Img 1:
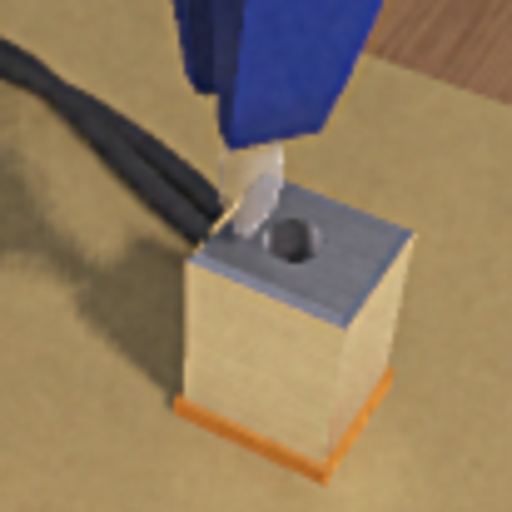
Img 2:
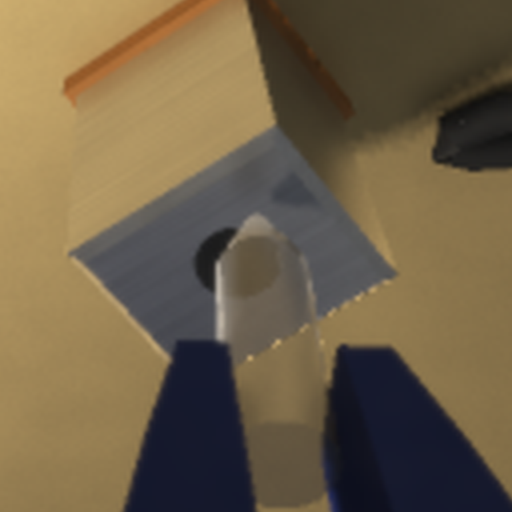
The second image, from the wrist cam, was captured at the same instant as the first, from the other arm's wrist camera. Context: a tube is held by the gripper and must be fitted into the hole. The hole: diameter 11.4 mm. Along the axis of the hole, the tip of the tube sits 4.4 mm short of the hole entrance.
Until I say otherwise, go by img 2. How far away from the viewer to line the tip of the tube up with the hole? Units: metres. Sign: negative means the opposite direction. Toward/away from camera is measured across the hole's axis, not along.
0.009

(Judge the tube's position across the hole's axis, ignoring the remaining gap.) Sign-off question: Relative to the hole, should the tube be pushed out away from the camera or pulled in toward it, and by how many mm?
Out away from the camera, 9 mm

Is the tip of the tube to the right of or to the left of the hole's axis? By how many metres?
Right, 0.003 m

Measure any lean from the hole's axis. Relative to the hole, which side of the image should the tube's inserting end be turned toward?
Left

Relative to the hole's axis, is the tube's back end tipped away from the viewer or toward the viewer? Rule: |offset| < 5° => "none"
none
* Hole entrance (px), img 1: (293, 240)
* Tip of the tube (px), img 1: (245, 231)
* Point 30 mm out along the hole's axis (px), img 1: (307, 110)
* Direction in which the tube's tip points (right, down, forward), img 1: [0.00, 0.54, 0.84]
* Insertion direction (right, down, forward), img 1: [0.01, 0.58, 0.81]
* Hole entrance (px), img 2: (237, 263)
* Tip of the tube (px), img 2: (256, 223)
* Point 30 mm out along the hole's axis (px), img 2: (265, 446)
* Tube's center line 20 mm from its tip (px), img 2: (269, 336)
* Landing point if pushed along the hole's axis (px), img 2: (252, 202)
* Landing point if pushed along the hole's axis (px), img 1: (244, 248)

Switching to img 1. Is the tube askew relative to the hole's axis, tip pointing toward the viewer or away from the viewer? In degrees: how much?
Away, 3°

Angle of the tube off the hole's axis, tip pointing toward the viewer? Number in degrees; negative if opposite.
-3

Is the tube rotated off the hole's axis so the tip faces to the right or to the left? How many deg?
Left, 1°
